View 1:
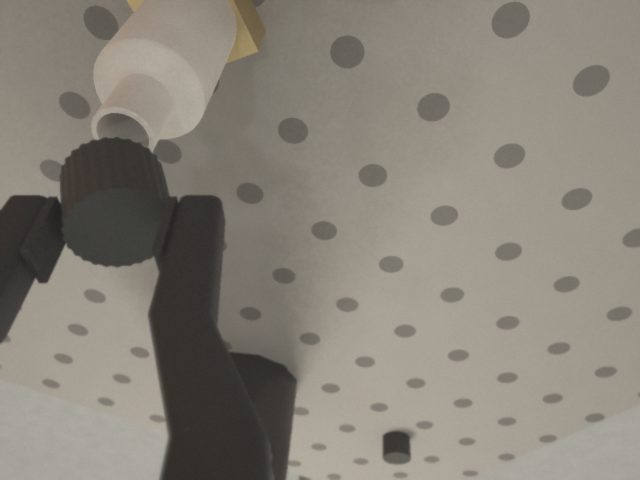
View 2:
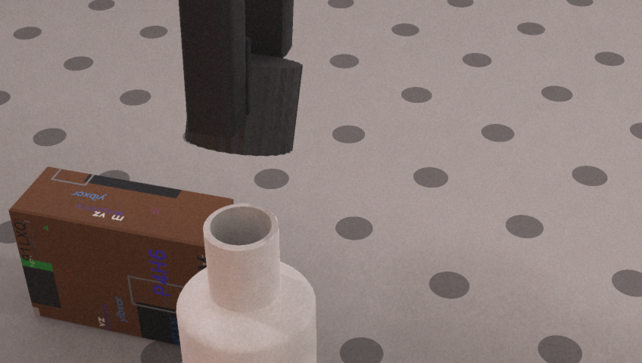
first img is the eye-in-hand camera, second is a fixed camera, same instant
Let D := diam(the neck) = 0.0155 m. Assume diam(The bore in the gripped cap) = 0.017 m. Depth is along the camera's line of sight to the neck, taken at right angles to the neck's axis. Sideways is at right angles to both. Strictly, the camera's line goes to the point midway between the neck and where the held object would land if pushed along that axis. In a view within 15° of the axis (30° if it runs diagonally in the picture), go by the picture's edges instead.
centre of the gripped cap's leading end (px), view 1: (113, 178)
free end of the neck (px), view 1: (122, 135)
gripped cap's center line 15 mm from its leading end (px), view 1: (120, 223)
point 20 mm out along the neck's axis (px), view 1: (91, 186)
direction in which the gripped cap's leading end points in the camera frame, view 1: [-0.34, -0.68, 0.65]
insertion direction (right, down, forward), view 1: [0.07, -0.69, 0.72]
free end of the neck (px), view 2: (240, 225)
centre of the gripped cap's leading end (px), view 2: (239, 143)
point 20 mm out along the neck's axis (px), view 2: (235, 144)
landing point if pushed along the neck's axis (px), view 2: (243, 212)
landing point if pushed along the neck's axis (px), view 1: (138, 134)
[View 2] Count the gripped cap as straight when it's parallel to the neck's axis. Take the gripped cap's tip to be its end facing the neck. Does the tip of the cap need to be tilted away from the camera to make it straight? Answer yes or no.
yes
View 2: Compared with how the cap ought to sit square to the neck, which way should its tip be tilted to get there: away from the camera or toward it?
Away from the camera
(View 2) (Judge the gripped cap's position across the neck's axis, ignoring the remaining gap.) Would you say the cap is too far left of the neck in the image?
No
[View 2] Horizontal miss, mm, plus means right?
0.7 mm
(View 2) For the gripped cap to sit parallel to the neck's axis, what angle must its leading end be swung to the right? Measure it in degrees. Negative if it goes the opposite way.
10
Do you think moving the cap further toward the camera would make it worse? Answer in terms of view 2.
No
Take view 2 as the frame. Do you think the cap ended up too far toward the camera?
No
